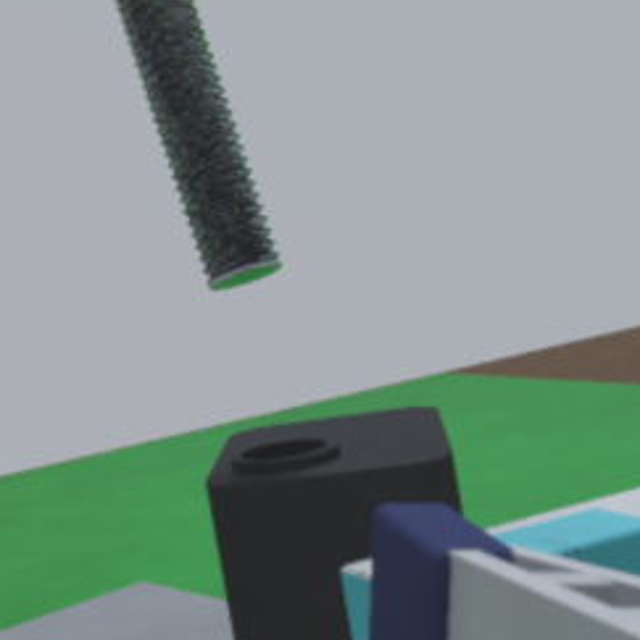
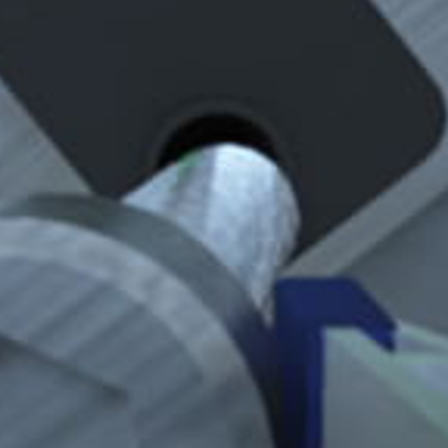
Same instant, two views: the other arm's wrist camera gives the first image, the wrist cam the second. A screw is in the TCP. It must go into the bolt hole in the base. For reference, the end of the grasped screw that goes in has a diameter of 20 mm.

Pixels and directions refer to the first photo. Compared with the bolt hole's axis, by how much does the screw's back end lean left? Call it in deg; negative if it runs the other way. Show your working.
Leading end at (246, 278)
50 mm back along its center line: (186, 97)
If it were straight, that would be at (211, 81)
The difference has a component of 28.2 px left
At about 4.03 px/mm, that's 28.2 / 4.03 = 7.0 mm
Its back end leans asin(7.0 / 50) = 8° that way, so its leading end points right
=> +8

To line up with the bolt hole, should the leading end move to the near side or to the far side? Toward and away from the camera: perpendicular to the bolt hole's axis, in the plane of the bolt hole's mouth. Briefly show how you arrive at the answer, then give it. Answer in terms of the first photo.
Leading end at (246, 278), bolt hole at (283, 449)
Gap along the axis ≈ 43.7 mm
Pushed straight in, it lands at (275, 447)
Its miss has a component of 3.2 px to the far side
Scale that way ≈ 0.73 px/mm
Offset = 3.2 / 0.73 = 4.4 mm
=> Near side

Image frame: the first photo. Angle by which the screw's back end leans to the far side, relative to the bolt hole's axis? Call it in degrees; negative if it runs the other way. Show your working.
If it were straight, the screw would be seen about 87° from end-on
It's seen about 99° from end-on
Its back end leans 99 - 87 = 12° to the far side, so its leading end points to the near side
=> +12

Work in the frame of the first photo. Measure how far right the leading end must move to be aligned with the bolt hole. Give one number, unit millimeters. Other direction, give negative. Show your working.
Leading end at (246, 278), bolt hole at (283, 449)
Gap along the axis ≈ 43.7 mm
Pushed straight in, it lands at (275, 447)
Its miss has a component of 7.1 px left
Scale that way ≈ 4.07 px/mm
Offset = 7.1 / 4.07 = 1.7 mm
=> +1.7
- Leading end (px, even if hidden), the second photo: (227, 213)
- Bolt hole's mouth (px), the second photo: (218, 174)
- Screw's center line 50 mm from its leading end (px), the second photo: (171, 282)
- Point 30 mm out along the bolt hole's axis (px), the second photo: (243, 208)
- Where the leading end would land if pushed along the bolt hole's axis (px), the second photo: (193, 163)

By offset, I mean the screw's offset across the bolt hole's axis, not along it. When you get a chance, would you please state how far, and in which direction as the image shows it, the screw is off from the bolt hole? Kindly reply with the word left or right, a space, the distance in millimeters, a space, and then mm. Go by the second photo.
left 4.3 mm

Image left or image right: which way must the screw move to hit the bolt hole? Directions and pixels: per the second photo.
Image right
